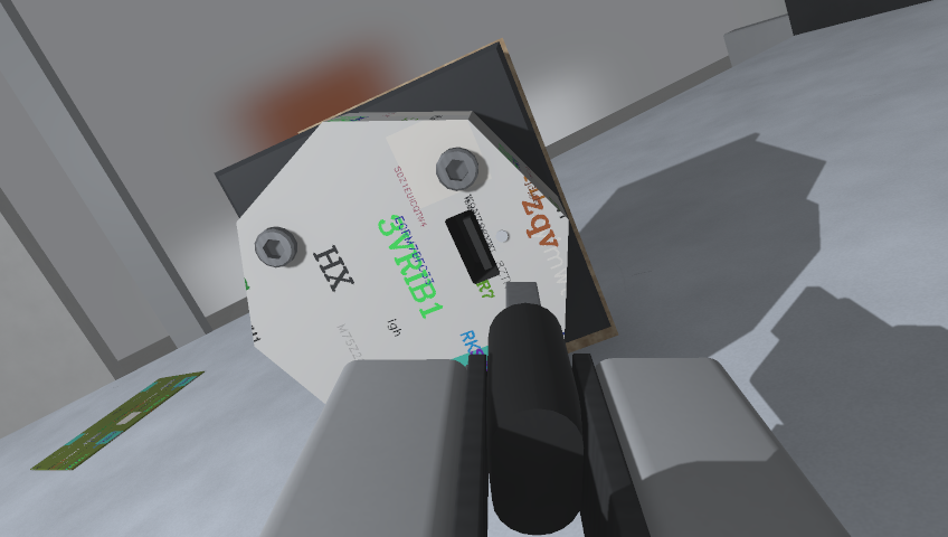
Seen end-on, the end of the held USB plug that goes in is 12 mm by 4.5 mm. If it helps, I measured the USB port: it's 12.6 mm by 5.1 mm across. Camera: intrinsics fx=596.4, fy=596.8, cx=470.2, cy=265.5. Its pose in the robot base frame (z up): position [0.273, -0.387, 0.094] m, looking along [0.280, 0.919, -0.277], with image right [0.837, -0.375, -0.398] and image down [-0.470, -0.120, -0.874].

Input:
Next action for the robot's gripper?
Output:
Twist the held USB plug 22 deg anticlockwise, as seen from its back end. Move the held USB plug 7.7 mm to the left and 6.2 mm toward the viewer. Then push it straight in.

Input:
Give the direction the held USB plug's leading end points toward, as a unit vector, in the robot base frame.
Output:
[0.45, 0.89, 0.00]

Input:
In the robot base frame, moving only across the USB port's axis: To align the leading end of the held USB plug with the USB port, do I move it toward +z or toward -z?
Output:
+z

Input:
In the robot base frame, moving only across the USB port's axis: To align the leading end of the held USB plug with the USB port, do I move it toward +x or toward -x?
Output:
-x

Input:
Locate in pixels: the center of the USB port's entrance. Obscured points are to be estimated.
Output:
[472, 247]

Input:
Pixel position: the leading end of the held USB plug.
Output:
[521, 319]

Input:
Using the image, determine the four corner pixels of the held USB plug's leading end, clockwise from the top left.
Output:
[505, 281], [536, 281], [536, 356], [506, 356]

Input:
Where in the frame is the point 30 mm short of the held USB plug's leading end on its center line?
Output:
[533, 440]

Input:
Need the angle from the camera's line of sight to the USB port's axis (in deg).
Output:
17 deg

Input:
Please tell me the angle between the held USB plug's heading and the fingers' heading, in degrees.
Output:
0 deg

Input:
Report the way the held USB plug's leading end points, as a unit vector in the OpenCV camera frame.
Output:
[0.04, -0.32, 0.95]

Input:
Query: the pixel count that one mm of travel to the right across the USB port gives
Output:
5.9

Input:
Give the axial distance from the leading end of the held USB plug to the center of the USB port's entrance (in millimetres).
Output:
16.2 mm

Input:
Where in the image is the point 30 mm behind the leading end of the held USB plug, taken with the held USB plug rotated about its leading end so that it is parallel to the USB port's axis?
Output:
[533, 440]
